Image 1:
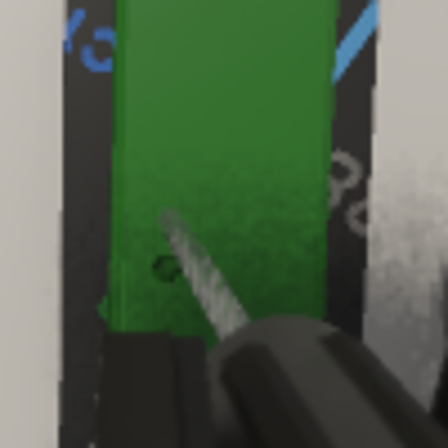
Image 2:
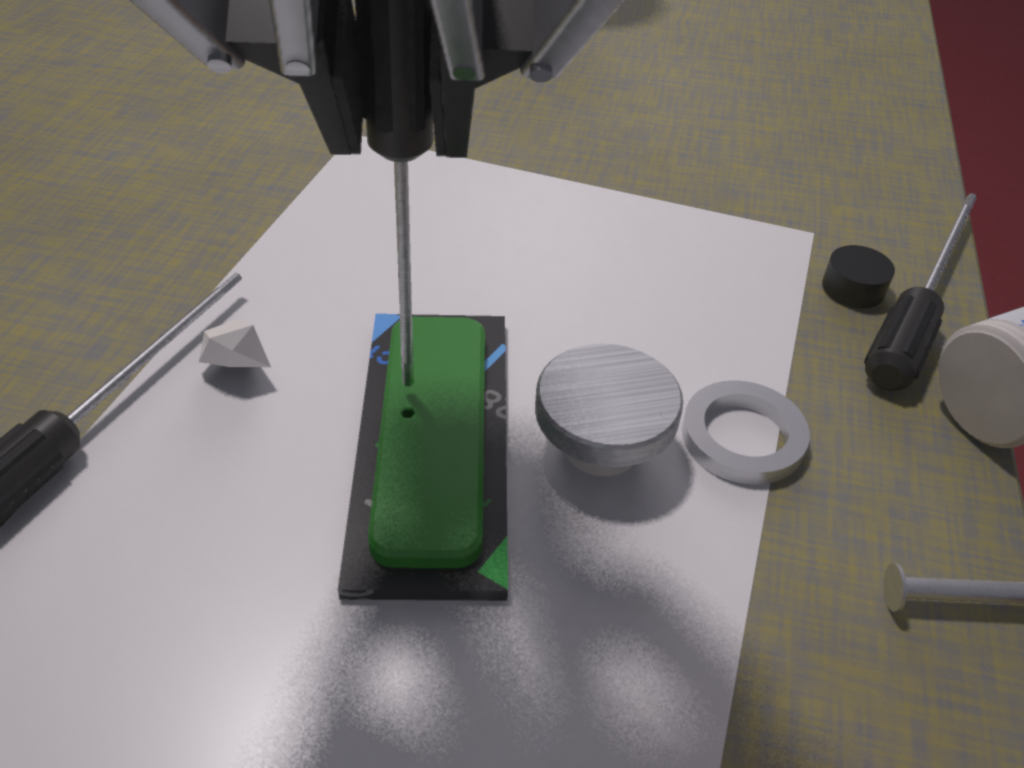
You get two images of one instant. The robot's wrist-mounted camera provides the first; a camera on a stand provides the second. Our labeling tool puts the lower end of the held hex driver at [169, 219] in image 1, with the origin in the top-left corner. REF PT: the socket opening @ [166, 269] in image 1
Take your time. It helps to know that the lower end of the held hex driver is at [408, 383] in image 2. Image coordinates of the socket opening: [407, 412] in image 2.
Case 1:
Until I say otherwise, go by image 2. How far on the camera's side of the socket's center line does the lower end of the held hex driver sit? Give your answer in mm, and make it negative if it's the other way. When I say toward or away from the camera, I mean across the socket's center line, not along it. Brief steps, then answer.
Image 2: tip at [408, 383], socket at [407, 412]
Image 1: tip at [169, 219], socket at [166, 269]
Let g be the gap along the axis, d the offset away from image 2's camera, and s the offset to the right in image 2
s ≈ 0.7 mm
In image 2 it looks 9.1 mm out along the axis: 0.68 g + 0.73 d = 9.1
In image 1 it looks -6.4 mm out along the axis: 0.24 g - 0.93 d + 0.28 s = -6.4
Solving: g = 4.5 mm, d = 8.3 mm
=> -8.3
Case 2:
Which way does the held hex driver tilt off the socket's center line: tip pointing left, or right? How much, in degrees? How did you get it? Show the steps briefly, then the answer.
Tip at [408, 383]
50 mm back along its center line: [403, 253]
If it were straight, that would be at [400, 253]
The difference has a component of 3.9 px right
At about 3.7 px/mm, that's 3.9 / 3.7 = 1.1 mm
Its rear end leans asin(1.1 / 50) = 1° that way, so its tip points left
=> Left, 1°
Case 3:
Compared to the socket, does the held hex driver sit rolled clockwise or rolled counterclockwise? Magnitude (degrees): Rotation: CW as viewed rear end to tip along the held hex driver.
Can't tell exactly from this view: probably between 19° clockwise and 9° counterclockwise. I'd look again from closer, or from another side.
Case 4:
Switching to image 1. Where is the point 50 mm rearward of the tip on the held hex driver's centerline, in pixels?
[221, 306]
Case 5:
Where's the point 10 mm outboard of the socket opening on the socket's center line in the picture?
[173, 285]
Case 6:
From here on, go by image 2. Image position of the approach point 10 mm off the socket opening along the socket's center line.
[406, 389]
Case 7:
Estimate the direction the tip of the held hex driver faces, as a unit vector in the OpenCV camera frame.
[-0.06, 0.70, 0.71]
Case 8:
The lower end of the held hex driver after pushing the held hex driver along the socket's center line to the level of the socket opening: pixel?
[408, 393]
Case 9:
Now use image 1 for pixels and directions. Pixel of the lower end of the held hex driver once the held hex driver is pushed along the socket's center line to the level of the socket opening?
[166, 213]
